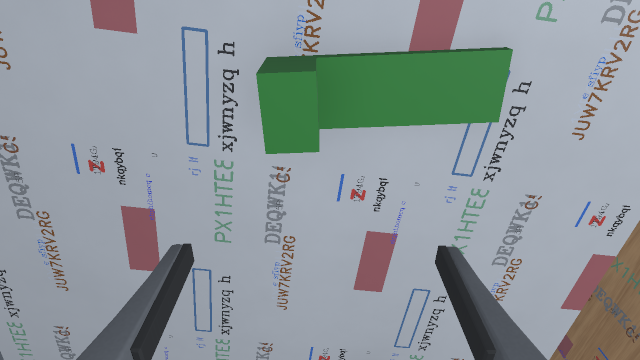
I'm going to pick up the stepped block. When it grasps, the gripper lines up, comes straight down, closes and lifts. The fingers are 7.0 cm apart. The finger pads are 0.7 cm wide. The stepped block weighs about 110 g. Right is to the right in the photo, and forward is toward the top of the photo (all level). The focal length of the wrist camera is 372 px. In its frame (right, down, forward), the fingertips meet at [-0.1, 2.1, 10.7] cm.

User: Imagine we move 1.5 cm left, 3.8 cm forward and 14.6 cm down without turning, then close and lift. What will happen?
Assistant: The fingers miss it, and close on air.
